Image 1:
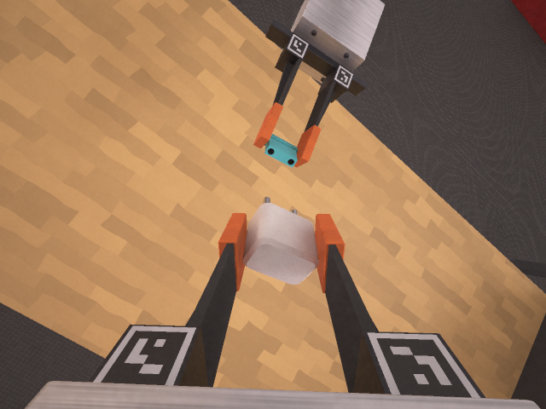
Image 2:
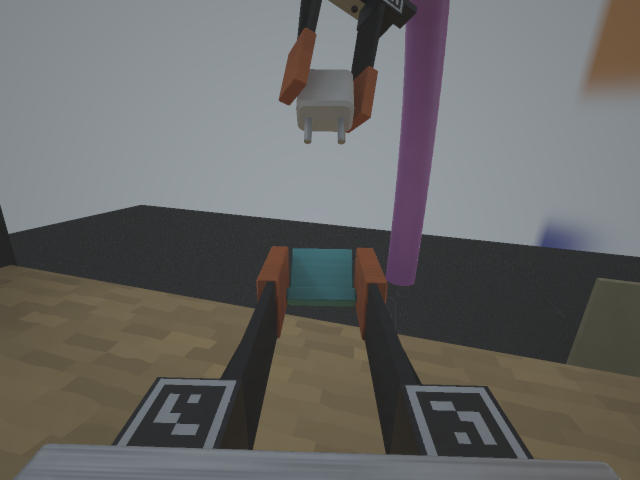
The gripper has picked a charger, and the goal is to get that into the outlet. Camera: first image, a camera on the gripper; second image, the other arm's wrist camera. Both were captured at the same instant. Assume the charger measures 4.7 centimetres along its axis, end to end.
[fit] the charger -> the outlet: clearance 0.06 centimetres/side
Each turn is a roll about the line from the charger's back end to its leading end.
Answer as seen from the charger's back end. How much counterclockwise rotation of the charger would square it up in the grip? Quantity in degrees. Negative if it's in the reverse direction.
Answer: 30
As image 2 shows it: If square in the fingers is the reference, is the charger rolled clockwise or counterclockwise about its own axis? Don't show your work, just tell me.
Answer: Counterclockwise
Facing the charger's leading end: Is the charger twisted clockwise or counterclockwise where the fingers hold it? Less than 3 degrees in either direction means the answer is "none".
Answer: Counterclockwise
